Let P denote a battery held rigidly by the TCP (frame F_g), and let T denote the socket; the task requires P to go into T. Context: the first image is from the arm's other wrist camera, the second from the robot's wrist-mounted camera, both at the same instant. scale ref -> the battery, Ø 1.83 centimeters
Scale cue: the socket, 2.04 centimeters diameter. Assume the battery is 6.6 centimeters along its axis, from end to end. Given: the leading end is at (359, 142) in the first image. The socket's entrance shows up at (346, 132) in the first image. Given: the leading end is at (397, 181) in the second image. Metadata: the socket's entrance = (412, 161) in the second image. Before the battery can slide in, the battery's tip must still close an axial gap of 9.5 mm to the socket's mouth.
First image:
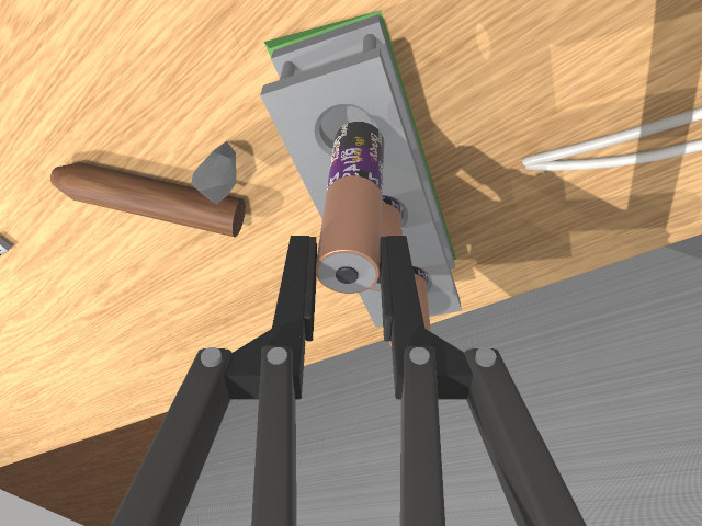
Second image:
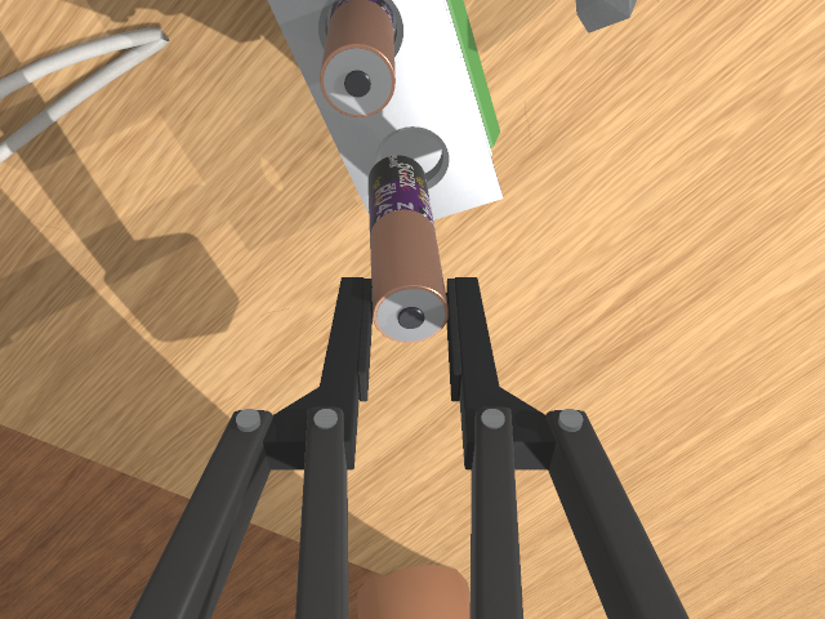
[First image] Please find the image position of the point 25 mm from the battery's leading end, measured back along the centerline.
(355, 185)
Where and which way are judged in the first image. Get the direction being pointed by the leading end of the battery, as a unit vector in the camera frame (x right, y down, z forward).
[0.07, -0.72, 0.69]
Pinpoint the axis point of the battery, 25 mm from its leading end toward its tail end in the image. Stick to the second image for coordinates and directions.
(401, 224)
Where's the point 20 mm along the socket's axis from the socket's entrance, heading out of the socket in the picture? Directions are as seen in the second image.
(414, 194)
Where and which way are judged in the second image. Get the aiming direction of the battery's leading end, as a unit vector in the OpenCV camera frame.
[-0.07, -0.65, 0.76]
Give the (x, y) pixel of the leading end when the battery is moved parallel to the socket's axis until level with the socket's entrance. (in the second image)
(396, 166)
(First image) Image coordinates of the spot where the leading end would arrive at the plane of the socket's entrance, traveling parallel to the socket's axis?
(359, 128)
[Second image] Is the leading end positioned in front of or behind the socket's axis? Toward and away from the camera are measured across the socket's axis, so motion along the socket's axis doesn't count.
behind
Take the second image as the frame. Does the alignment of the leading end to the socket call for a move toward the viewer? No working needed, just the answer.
yes
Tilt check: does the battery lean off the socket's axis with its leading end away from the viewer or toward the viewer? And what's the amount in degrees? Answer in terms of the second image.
1° away
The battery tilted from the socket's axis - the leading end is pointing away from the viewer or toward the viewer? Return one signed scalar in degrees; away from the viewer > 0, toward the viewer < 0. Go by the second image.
+1
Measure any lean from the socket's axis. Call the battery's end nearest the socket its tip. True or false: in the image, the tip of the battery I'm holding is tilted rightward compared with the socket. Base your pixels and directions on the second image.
False
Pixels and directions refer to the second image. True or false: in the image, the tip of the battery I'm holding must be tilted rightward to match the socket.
True
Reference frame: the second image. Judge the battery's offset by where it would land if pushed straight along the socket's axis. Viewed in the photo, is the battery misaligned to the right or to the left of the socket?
Left
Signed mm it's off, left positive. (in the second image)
5 mm
